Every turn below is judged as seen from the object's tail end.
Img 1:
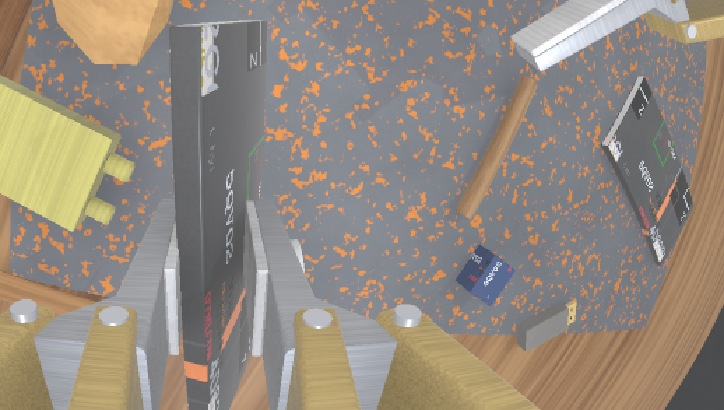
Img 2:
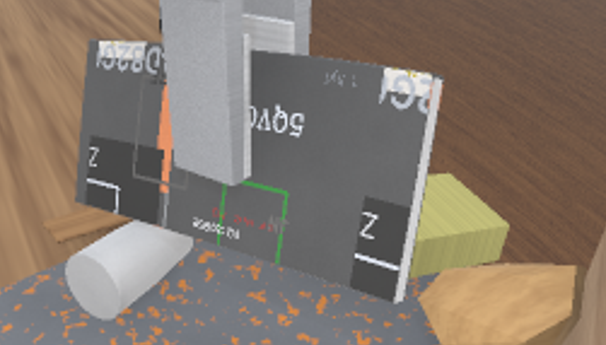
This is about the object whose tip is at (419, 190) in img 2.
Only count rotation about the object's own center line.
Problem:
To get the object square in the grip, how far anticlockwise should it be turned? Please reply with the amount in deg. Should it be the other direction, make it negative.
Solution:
-17.8
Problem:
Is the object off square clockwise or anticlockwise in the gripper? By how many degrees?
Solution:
Anticlockwise, 17.8°
